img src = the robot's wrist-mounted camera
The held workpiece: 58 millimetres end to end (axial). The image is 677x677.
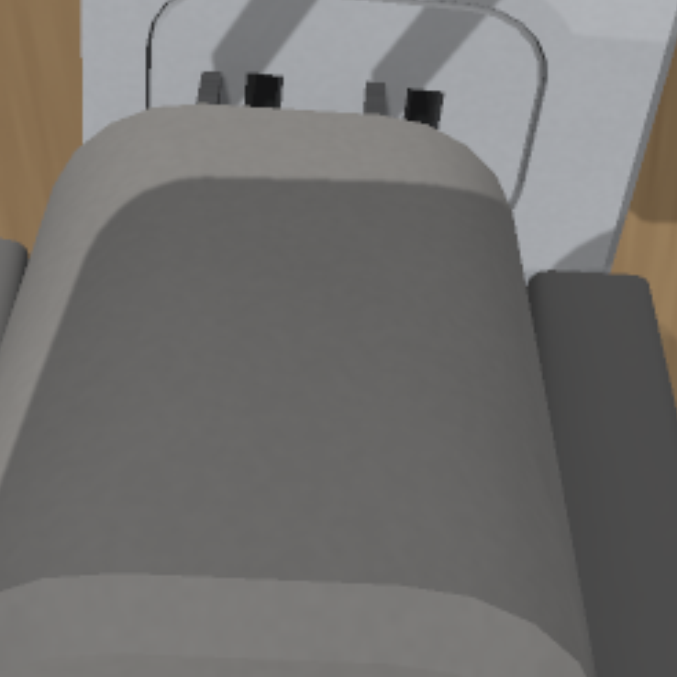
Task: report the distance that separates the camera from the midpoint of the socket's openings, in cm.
11.4 cm
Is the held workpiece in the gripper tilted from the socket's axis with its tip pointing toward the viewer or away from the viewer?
Away
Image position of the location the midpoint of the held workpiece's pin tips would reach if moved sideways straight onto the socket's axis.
x=340, y=126
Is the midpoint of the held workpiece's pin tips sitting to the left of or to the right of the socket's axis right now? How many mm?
4 mm left
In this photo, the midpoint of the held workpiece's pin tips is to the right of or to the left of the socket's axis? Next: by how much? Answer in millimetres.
4 mm left
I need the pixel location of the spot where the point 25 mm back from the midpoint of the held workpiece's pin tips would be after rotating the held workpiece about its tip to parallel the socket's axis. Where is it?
x=263, y=357
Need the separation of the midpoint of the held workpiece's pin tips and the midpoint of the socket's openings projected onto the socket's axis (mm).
1
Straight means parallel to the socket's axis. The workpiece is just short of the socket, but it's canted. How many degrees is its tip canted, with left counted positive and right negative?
+2°
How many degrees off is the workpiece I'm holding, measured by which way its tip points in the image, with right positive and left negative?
-2°
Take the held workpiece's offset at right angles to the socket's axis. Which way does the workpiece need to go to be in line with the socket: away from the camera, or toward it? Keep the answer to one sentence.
It needs to go away from the camera.
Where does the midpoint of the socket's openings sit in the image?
x=341, y=119
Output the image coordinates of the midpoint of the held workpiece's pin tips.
x=291, y=109
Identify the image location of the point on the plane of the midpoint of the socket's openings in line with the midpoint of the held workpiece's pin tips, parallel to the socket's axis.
x=292, y=103
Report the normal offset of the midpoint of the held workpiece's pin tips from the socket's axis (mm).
4
